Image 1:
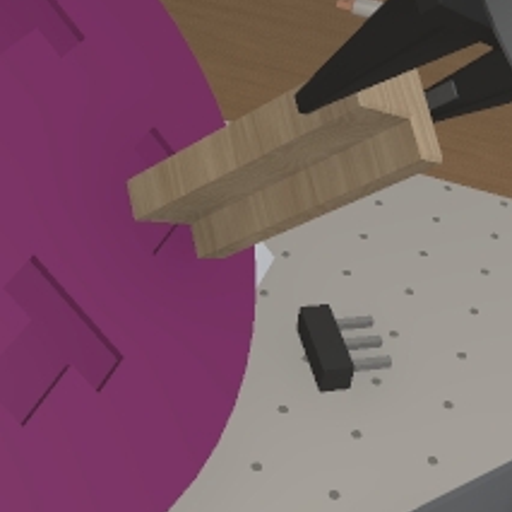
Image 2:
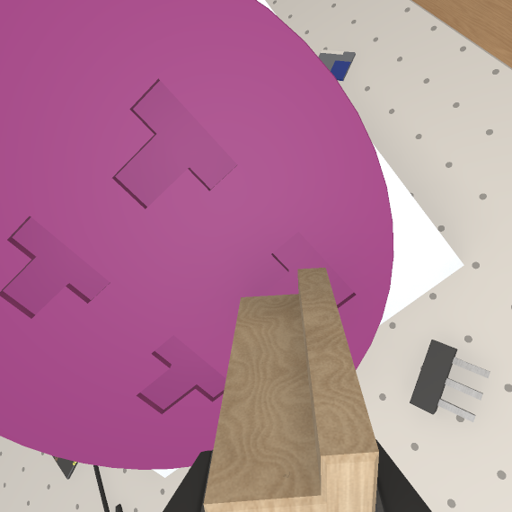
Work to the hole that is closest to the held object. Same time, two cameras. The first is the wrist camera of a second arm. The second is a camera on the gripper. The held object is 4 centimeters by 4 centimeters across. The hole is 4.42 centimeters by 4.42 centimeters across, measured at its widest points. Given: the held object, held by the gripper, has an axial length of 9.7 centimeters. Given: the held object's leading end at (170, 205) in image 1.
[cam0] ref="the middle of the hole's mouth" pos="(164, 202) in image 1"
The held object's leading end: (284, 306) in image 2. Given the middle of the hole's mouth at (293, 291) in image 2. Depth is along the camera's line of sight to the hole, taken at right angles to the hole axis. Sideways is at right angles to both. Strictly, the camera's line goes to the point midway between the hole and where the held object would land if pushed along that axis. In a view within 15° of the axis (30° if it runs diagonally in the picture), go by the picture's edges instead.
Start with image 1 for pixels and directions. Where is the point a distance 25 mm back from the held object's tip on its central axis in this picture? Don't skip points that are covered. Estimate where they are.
(219, 180)
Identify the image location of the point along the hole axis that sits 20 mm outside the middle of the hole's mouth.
(202, 181)
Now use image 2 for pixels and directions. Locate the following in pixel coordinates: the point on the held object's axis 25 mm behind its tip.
(285, 337)
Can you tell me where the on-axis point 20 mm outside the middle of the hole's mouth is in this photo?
(295, 313)
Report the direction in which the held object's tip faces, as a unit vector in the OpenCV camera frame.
[-0.05, -0.39, 0.92]
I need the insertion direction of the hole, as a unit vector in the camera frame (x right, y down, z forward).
[-0.04, -0.37, 0.93]
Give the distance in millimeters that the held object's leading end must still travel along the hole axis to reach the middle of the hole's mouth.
7 mm
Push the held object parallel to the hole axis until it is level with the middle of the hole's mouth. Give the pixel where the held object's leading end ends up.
(284, 299)
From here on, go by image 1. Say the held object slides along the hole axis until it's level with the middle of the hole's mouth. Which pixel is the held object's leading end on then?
(157, 212)
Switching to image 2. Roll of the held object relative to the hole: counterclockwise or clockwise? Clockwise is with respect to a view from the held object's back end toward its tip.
clockwise
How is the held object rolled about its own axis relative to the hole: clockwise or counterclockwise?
clockwise
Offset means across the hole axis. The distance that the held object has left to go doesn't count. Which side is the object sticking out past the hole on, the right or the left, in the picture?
left
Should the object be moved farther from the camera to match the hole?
No
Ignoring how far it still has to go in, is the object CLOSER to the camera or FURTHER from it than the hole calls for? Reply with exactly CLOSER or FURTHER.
FURTHER
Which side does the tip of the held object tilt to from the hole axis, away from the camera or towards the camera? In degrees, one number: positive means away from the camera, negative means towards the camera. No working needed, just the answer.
-1
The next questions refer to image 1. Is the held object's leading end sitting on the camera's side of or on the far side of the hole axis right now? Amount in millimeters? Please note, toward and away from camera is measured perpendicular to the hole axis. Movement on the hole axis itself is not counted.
6 mm to the camera's side
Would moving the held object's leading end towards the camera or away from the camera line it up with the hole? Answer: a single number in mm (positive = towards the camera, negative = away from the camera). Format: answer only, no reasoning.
-6
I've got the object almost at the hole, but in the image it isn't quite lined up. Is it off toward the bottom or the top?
bottom
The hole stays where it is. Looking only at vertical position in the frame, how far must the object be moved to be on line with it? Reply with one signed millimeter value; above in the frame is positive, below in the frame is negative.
+2 mm
